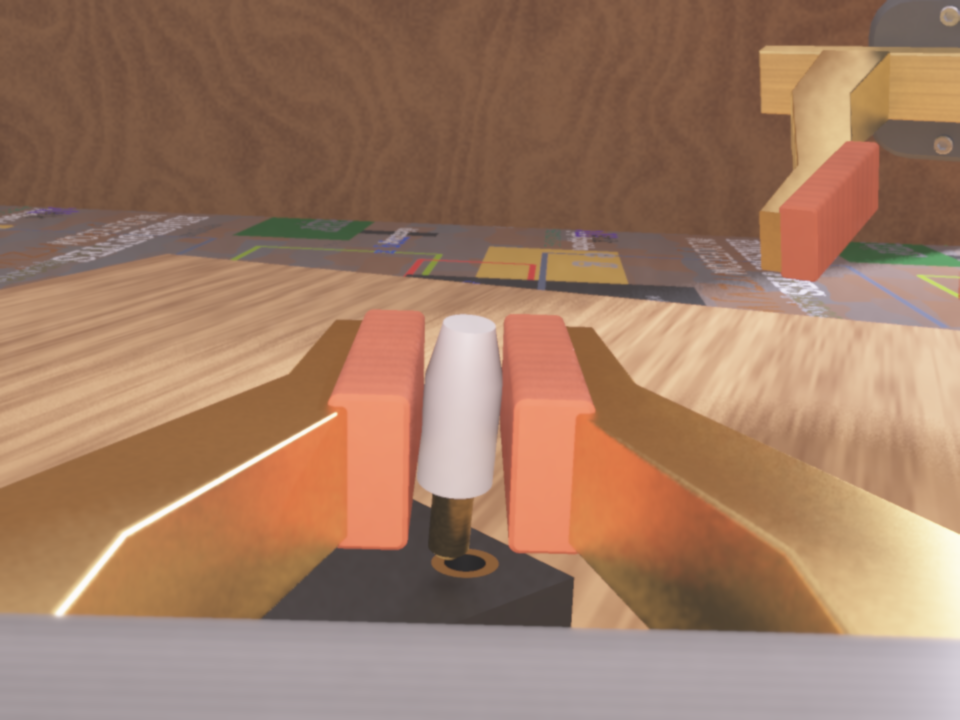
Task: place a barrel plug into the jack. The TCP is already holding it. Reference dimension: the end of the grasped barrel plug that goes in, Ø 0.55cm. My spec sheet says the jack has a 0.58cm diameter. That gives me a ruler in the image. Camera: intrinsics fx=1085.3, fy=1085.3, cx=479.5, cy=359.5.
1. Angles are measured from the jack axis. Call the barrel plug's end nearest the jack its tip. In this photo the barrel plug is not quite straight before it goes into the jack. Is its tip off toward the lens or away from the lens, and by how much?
Away from the lens, 9°
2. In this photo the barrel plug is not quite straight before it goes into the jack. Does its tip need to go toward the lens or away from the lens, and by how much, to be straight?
Toward the lens, 9°
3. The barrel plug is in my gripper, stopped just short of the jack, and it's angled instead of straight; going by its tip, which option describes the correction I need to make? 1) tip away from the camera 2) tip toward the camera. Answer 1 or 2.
2
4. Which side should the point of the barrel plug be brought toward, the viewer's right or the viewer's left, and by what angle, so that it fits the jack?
The viewer's right, 3°
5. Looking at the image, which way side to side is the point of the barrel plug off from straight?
Left
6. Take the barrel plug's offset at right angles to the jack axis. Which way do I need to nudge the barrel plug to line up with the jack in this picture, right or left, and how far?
Right, 2.3 mm
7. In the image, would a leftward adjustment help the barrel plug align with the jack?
No
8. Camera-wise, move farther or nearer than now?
Farther
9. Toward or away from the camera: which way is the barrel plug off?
Toward the camera
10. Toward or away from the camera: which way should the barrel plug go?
Away from the camera
